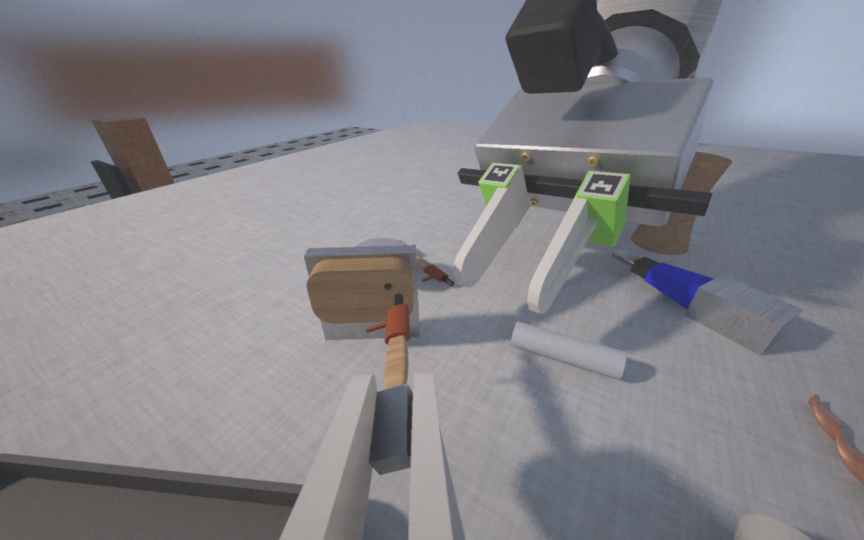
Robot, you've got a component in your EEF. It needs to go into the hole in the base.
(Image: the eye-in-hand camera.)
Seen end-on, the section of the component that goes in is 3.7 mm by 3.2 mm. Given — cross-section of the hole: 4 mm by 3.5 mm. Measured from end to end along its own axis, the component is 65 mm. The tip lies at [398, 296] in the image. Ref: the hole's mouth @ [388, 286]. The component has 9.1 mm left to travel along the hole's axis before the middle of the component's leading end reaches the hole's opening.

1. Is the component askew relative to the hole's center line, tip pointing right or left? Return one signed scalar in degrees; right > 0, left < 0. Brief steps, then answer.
Tip at [398, 296]
50 mm back along its center line: [394, 407]
If it were straight, that would be at [390, 408]
The difference has a component of 4.6 px right
At about 3.69 px/mm, that's 4.6 / 3.69 = 1.2 mm
Its tail end leans asin(1.2 / 50) = 1° that way, so its tip points left
Answer: -1

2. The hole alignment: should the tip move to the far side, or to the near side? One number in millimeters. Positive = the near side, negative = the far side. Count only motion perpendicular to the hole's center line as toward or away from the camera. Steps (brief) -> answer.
Tip at [398, 296], hole at [388, 286]
Gap along the axis ≈ 9.1 mm
Pushed straight in, it lands at [399, 283]
Its miss has a component of 4.5 px to the near side
Scale that way ≈ 1.92 px/mm
Offset = 4.5 / 1.92 = 2.3 mm
Answer: -2.3

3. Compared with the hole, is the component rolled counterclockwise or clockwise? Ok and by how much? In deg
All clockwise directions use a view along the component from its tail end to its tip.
Hard to tell from this view: somewhere between 10° counterclockwise and 44° counterclockwise. A closer look or another angle would help.

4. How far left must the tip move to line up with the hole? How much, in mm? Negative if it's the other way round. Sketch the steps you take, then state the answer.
Tip at [398, 296], hole at [388, 286]
Gap along the axis ≈ 9.1 mm
Pushed straight in, it lands at [399, 283]
Its miss has a component of 11.1 px right
Scale that way ≈ 2.37 px/mm
Offset = 11.1 / 2.37 = 4.7 mm
Answer: 4.7

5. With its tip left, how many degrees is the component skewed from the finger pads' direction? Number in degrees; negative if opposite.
1
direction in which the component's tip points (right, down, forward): [-0.06, -0.54, 0.84]
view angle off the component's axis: 37°
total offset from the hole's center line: 5.2 mm
